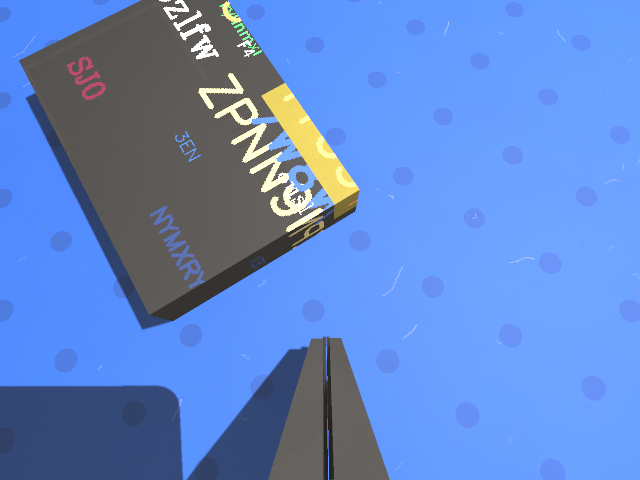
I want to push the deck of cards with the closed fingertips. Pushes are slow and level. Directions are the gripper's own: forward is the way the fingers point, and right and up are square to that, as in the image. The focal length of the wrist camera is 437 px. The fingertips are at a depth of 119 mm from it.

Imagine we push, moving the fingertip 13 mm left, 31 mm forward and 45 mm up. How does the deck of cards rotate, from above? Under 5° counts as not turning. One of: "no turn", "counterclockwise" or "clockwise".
counterclockwise
